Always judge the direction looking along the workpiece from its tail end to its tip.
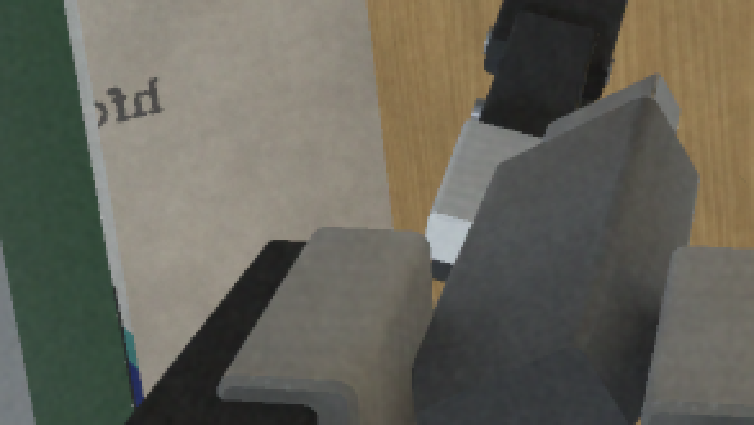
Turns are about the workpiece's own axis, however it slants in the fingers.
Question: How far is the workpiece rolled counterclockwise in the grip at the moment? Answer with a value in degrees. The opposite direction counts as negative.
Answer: 29.3
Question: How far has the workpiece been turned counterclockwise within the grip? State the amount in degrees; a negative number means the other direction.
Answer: 29.3
